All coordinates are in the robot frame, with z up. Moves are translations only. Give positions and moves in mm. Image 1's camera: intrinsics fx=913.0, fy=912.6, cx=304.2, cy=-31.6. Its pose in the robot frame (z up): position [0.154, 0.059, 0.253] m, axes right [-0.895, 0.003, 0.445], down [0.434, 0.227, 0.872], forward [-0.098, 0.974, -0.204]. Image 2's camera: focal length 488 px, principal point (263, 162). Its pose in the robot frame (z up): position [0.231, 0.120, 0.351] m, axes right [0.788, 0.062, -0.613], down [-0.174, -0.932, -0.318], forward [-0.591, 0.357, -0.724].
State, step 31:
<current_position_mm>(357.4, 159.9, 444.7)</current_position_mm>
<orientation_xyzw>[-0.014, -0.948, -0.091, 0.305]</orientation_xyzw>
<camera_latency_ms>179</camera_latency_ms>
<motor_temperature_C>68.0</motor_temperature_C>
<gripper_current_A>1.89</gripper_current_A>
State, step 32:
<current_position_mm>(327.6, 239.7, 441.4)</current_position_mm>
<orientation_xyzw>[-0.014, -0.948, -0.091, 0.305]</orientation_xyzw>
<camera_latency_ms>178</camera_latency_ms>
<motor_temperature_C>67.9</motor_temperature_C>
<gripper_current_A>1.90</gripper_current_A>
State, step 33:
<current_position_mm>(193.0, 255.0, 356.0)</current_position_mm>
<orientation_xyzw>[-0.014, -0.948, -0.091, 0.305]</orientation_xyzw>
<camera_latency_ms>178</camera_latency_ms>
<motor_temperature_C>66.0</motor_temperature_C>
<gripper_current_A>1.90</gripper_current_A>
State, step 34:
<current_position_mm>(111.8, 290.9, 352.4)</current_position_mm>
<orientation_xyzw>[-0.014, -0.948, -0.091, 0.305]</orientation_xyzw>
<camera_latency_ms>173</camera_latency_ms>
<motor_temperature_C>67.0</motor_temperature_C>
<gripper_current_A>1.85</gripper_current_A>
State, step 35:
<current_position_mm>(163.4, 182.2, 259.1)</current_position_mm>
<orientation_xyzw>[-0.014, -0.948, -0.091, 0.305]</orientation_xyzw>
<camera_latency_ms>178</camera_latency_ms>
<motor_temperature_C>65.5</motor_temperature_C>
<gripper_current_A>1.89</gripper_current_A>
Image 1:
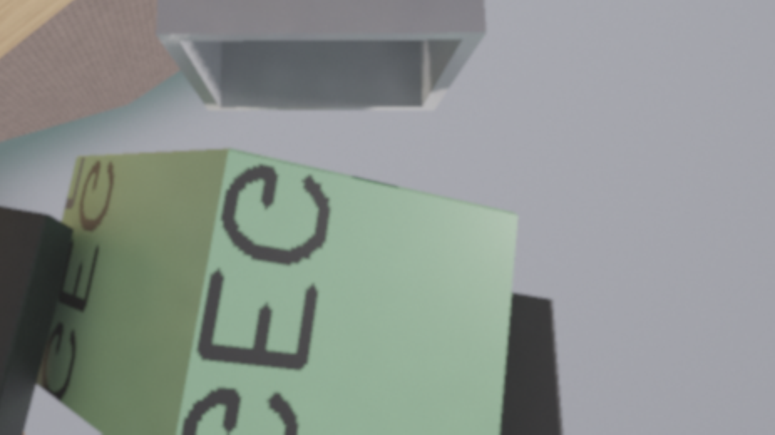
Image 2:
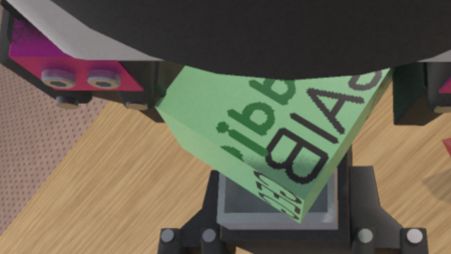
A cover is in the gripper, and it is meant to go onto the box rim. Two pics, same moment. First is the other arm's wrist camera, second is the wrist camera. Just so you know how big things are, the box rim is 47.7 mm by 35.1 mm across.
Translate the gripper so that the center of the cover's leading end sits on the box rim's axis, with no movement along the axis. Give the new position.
(157.6, 176.3, 261.4)
